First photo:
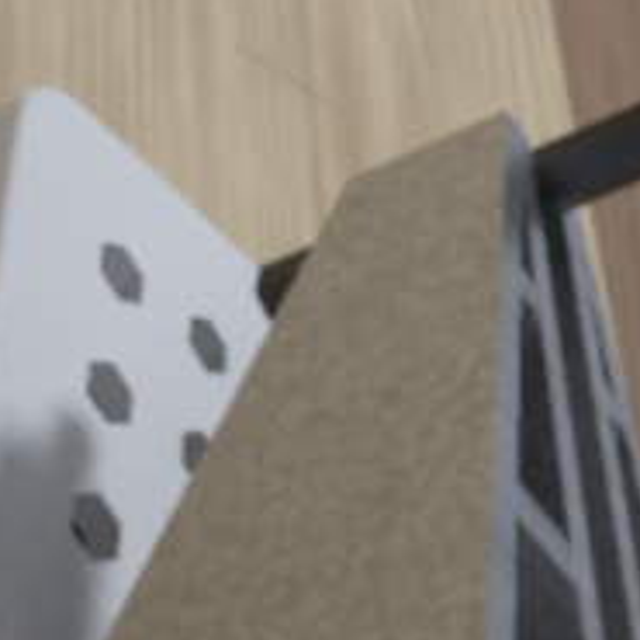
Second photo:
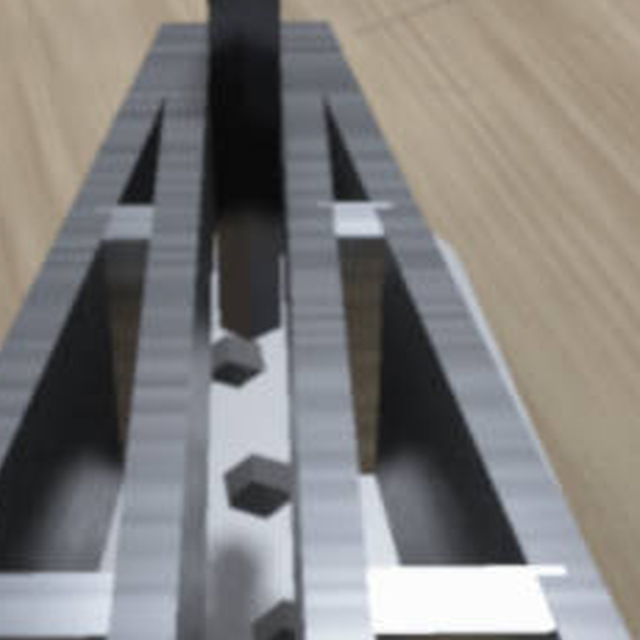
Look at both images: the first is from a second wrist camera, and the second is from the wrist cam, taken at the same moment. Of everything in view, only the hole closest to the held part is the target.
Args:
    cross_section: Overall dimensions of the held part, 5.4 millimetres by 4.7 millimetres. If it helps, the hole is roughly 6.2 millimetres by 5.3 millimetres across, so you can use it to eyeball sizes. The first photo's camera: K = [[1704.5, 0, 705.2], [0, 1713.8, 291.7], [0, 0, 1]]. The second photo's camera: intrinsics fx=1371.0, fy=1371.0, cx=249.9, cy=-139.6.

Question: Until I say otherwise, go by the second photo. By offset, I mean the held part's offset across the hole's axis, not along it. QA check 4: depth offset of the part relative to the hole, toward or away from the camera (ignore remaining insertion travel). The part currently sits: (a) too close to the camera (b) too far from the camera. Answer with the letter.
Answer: b
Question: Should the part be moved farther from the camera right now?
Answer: No
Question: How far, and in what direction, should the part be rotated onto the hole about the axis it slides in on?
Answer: 10 degrees counterclockwise
